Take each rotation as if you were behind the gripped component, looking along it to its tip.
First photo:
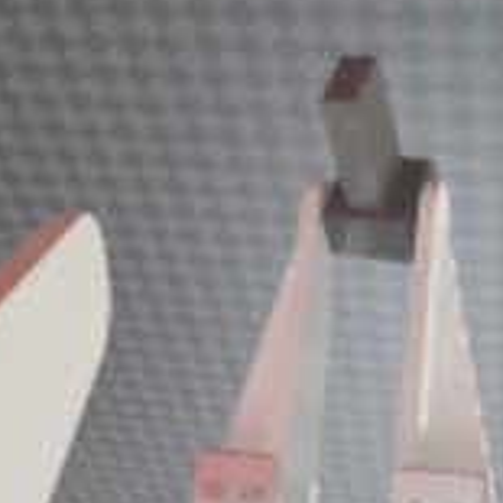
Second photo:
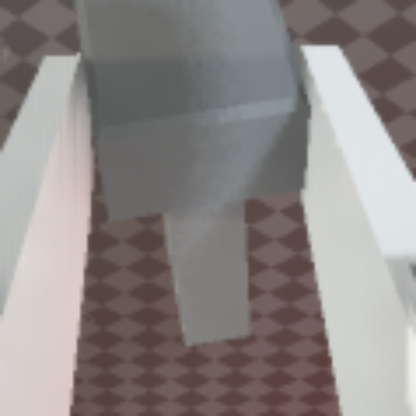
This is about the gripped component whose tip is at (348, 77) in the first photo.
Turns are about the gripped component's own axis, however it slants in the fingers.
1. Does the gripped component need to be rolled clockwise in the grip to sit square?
Yes
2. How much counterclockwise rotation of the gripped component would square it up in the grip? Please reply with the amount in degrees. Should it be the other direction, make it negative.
-8
